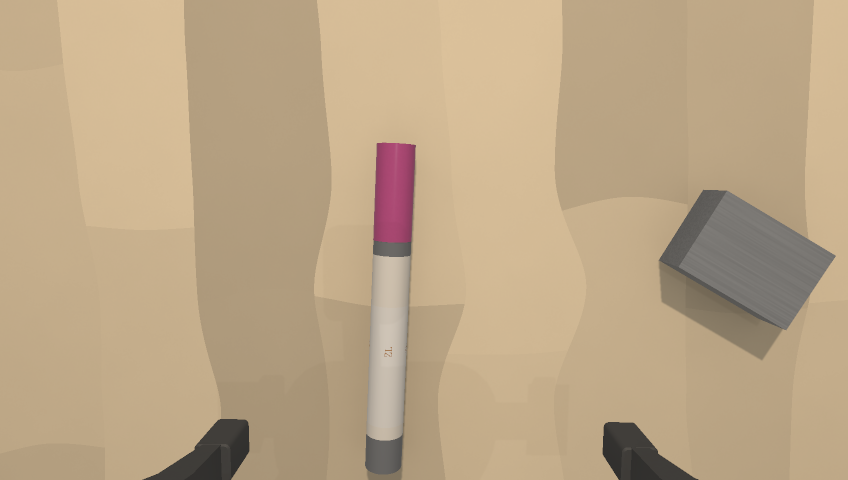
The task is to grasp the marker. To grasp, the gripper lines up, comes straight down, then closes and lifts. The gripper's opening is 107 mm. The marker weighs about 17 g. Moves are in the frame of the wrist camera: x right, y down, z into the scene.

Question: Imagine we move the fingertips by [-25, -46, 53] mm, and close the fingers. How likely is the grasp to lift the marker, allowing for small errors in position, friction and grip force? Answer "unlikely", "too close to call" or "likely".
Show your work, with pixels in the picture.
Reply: Open fingertips: [229, 273] and [496, 275]
Their height above the table: 21 mm
Way in: clear.
Between the pads: nothing. They close 5 mm short of it.
Answer: unlikely
